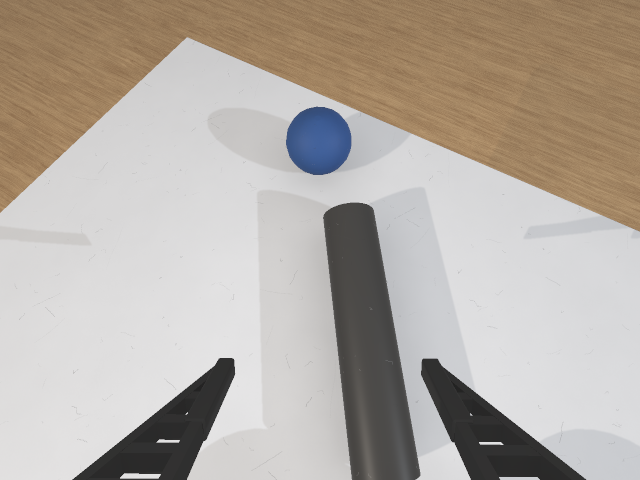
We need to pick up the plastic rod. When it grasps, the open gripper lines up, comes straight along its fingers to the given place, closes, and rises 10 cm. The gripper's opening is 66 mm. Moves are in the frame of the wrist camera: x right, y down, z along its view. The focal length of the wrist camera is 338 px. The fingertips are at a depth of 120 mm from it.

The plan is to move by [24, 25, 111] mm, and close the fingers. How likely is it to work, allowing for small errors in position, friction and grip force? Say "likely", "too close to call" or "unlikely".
likely

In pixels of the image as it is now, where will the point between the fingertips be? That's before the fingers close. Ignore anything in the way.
[358, 342]
